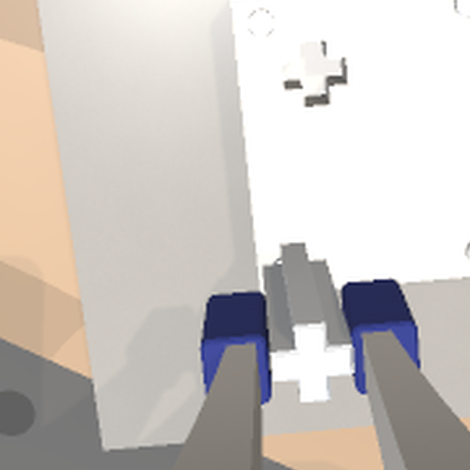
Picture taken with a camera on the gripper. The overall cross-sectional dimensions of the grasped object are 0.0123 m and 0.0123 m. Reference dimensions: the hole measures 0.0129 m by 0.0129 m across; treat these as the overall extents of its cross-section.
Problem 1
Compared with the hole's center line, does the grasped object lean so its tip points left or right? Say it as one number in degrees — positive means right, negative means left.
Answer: -1
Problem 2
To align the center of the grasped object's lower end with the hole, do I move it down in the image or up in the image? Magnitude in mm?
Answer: 36 mm up
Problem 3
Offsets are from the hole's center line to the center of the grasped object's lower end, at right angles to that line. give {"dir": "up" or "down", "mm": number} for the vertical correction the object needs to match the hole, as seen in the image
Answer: {"dir": "up", "mm": 36}
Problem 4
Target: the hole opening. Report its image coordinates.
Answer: (315, 74)
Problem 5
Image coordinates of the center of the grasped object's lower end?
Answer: (294, 273)
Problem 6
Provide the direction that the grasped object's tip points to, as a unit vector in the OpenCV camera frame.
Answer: [-0.04, -0.25, 0.97]
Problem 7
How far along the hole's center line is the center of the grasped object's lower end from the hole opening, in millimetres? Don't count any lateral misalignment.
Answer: Unclear from nearly end-on: roughly 16 to 39 mm. A side view would help.
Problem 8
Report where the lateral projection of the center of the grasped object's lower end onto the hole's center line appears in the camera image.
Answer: (320, 85)
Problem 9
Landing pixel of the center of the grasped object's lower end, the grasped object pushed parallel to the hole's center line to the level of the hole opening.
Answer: (291, 246)
